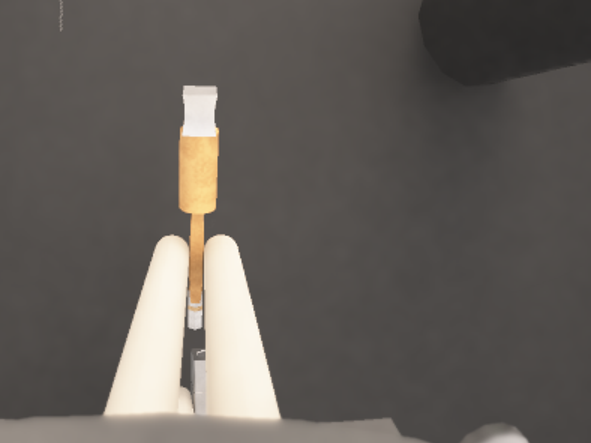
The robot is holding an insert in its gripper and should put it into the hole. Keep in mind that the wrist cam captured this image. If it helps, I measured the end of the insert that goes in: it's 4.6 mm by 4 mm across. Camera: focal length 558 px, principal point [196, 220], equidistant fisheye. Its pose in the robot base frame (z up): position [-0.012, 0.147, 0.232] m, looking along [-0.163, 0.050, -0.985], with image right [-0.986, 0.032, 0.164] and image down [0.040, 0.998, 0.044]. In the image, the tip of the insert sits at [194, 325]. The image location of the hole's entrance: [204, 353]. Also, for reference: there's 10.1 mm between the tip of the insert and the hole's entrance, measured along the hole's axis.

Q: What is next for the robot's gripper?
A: Tilt the insert's back end 13° away from the camera, pivoting on its tip. Twist it 7° counterclockwise, as seen from its back end. Move the insert 3.0 mm right and 1.5 mm away from the camera. Then guide it straight in.
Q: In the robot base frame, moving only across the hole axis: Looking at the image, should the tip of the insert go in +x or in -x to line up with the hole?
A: -x
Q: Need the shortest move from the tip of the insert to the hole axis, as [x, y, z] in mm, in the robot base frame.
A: [-3.2, -0.2, -1.0]
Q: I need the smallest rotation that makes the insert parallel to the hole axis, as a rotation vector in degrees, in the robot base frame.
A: [13, 0, -1]
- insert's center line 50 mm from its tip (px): [198, 163]
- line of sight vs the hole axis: 65°
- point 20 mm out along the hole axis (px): [204, 291]
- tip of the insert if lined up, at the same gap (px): [204, 323]
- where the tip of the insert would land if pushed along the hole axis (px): [195, 356]
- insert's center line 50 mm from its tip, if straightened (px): [193, 154]
